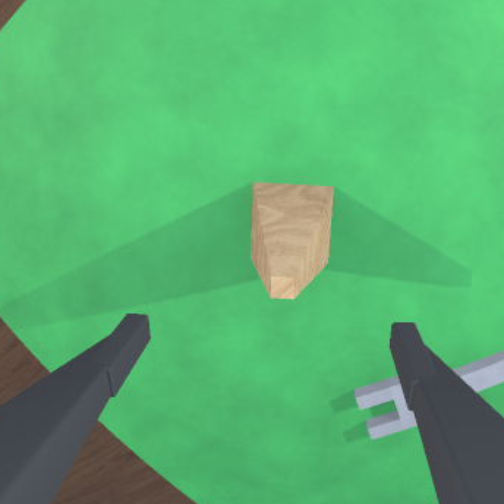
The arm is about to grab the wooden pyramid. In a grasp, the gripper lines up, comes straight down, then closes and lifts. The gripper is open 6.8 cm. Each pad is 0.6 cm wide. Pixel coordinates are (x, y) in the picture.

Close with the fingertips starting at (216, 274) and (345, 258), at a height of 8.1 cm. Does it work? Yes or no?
Yes
